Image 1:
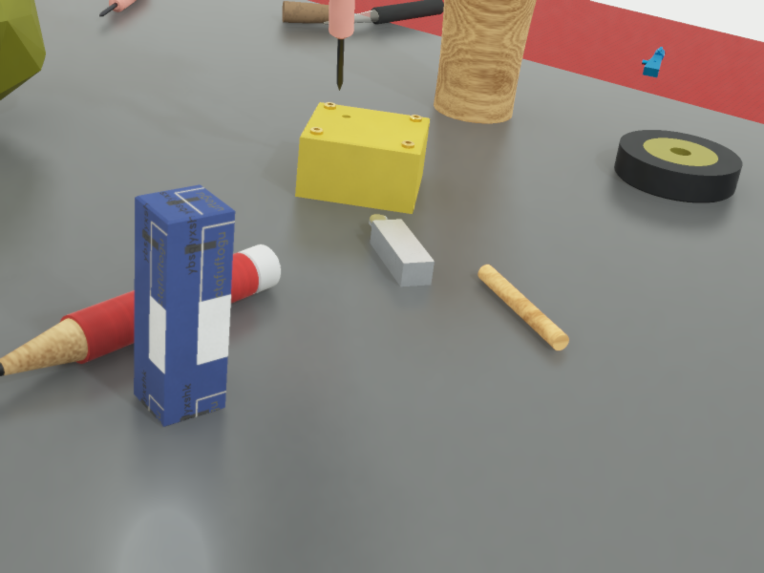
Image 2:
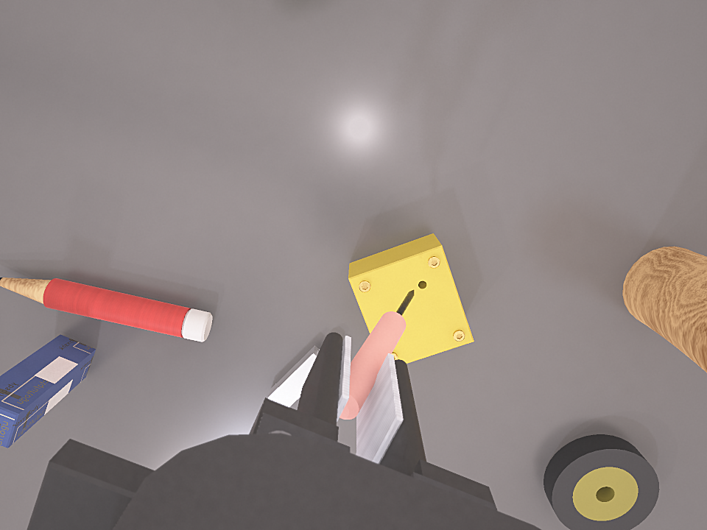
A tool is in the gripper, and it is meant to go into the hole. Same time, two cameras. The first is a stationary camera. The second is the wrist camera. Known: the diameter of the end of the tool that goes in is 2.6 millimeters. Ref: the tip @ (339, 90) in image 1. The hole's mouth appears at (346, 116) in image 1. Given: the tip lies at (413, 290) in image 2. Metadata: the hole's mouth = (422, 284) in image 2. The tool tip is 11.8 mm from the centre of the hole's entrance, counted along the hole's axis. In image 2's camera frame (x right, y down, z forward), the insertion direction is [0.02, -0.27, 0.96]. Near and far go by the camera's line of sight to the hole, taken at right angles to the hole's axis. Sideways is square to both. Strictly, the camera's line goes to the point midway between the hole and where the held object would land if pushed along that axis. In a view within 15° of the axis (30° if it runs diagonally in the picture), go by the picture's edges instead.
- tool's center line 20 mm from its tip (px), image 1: (340, 49)
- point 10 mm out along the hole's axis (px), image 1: (348, 92)
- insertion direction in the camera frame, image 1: [-0.11, 0.88, 0.47]
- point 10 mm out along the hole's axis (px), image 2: (425, 292)
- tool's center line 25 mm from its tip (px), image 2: (396, 318)
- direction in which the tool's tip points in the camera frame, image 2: [0.36, -0.37, 0.85]
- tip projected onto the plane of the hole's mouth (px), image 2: (410, 281)
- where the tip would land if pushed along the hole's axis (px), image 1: (336, 118)
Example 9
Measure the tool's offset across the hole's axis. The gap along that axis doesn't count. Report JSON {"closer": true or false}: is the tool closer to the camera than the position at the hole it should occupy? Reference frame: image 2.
{"closer": true}
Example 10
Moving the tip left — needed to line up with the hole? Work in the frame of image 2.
no
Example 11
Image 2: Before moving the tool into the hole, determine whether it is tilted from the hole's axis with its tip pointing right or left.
right
